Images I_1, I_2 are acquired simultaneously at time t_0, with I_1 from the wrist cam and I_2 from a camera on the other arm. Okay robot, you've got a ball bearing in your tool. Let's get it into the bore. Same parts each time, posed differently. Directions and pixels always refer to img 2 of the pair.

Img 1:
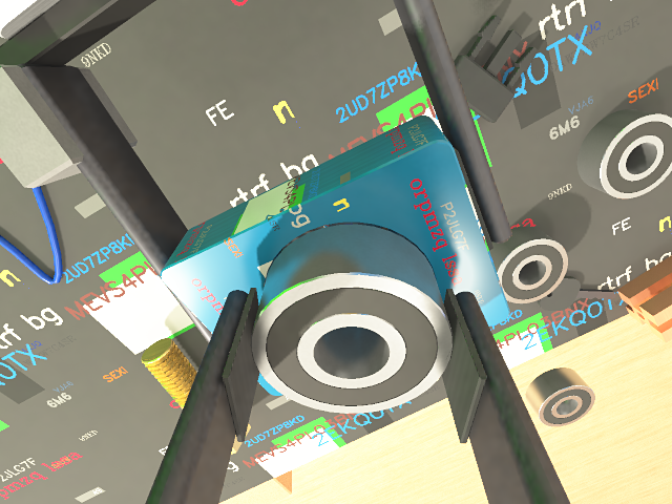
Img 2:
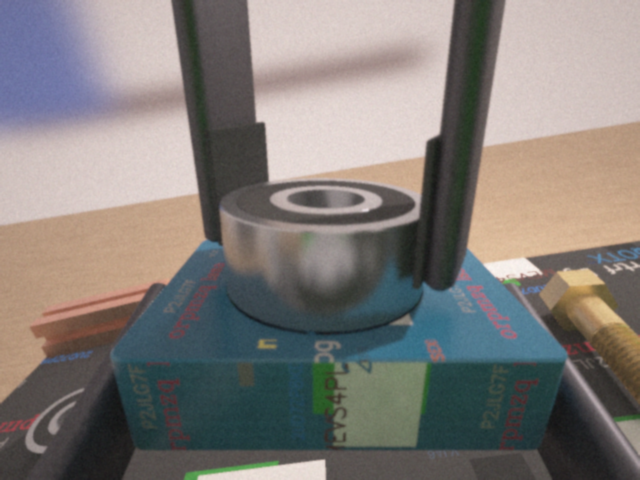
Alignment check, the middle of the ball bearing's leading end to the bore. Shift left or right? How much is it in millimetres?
0 mm

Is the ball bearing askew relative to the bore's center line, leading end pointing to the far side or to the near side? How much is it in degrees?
1 deg to the near side

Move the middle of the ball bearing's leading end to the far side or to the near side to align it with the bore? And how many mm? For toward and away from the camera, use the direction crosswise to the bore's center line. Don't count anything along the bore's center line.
0 mm
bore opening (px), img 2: (324, 278)
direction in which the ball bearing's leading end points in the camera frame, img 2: [-0.01, 0.93, 0.37]
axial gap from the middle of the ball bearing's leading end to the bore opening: 0 mm

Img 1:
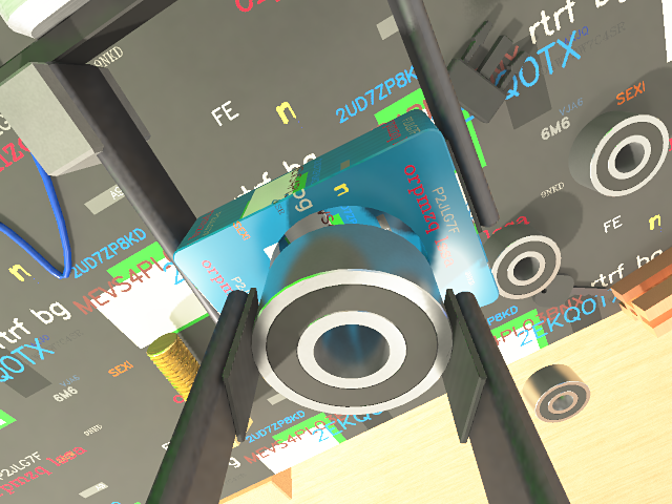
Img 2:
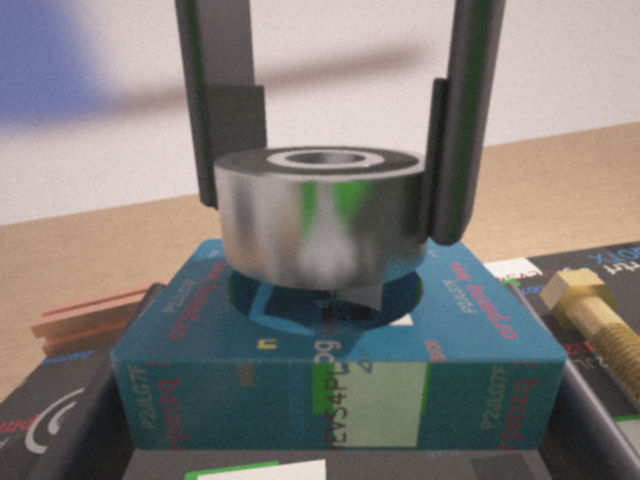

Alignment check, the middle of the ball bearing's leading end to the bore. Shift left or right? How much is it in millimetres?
0 mm

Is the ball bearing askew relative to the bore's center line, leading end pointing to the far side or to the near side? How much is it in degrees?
0 deg

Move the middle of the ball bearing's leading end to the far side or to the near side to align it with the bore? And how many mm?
0 mm
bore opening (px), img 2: (324, 278)
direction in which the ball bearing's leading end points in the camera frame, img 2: [0.00, 0.93, 0.38]
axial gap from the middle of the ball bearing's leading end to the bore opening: 9 mm

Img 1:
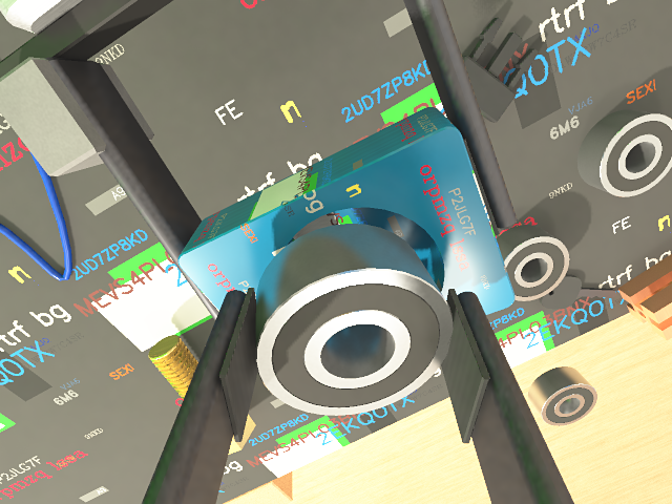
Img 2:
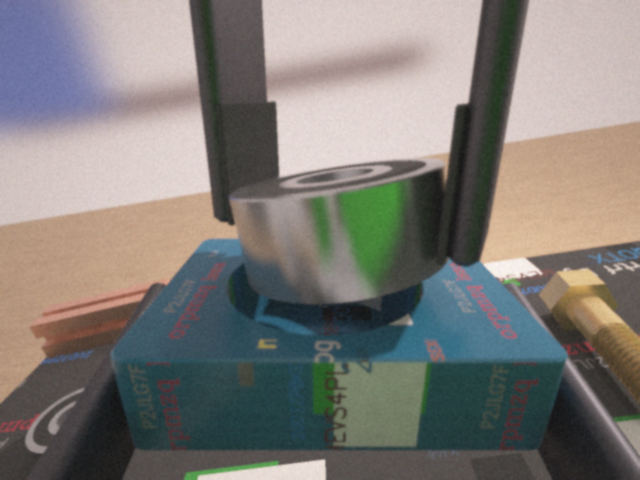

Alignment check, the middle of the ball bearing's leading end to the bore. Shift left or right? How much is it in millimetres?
5 mm left

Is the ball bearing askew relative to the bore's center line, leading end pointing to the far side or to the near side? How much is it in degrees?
5 deg to the near side

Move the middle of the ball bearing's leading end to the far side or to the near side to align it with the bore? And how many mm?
1 mm to the far side
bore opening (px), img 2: (324, 278)
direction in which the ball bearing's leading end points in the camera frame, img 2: [0.15, 0.94, 0.29]
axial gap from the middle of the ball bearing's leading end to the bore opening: 5 mm

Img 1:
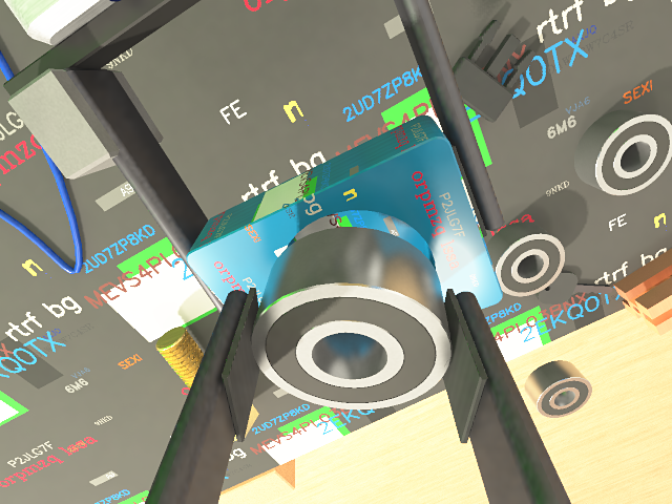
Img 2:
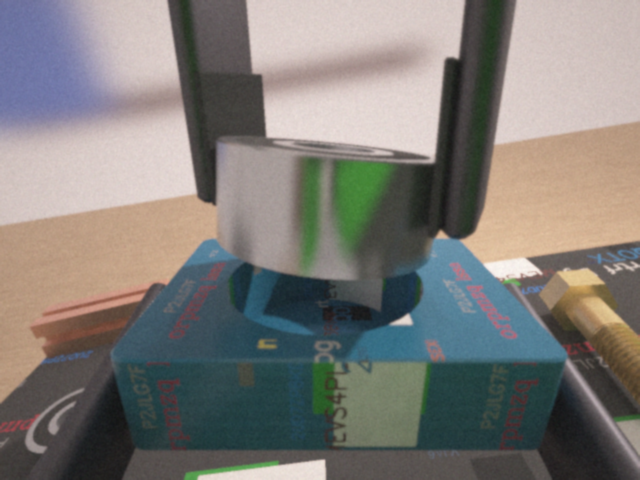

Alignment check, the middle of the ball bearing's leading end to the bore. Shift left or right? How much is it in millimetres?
0 mm

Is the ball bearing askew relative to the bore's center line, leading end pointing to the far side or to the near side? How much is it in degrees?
3 deg to the near side

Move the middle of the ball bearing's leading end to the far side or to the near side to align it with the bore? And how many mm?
3 mm to the far side
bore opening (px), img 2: (324, 278)
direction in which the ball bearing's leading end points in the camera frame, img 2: [-0.09, 0.94, 0.32]
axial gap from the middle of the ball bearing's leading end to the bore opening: 11 mm

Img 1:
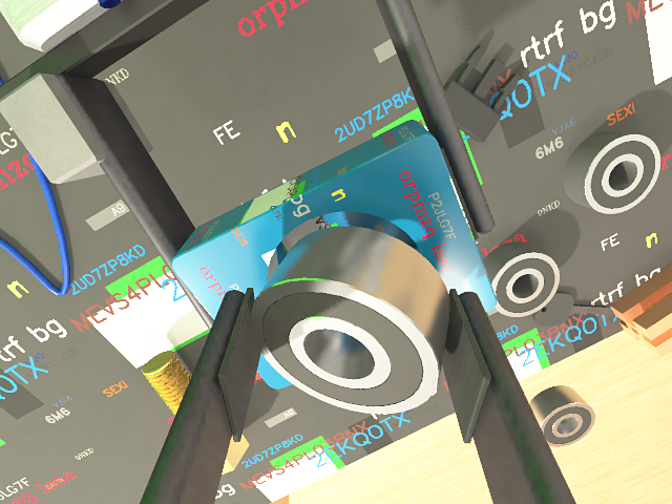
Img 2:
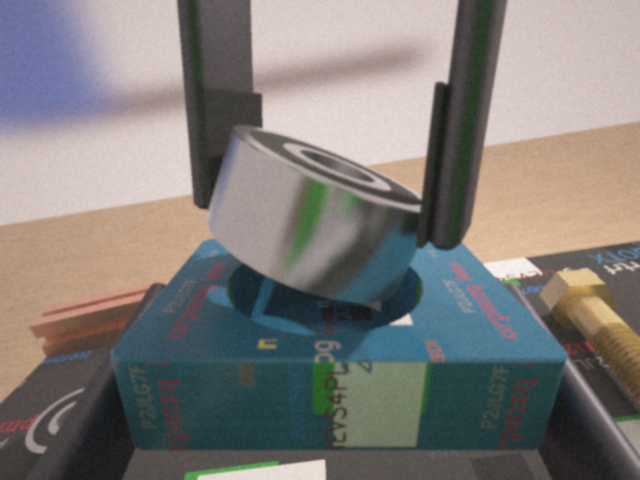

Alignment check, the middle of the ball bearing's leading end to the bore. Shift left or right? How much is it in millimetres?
4 mm right

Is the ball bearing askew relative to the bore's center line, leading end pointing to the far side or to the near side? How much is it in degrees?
0 deg

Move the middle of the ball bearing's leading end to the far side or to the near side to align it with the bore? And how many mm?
0 mm
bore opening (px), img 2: (324, 278)
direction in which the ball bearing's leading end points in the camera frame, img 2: [-0.37, 0.87, 0.34]
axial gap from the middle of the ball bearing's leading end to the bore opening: 8 mm
